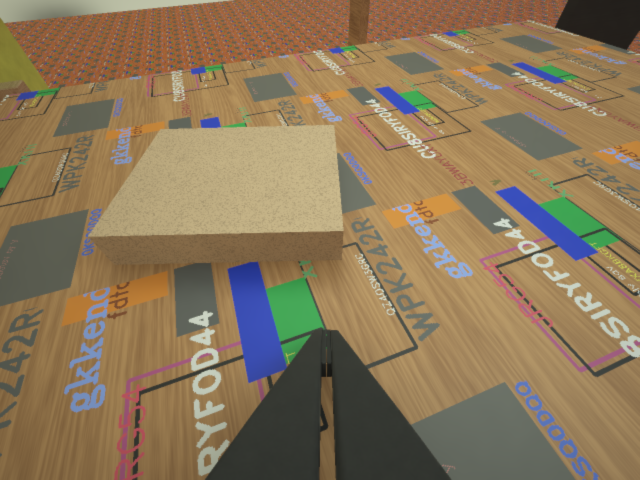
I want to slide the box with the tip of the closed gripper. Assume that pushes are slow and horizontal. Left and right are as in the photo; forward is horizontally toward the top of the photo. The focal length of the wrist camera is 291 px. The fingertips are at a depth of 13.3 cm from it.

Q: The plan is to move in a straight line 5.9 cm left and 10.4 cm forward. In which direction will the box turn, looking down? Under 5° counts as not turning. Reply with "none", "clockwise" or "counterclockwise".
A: none
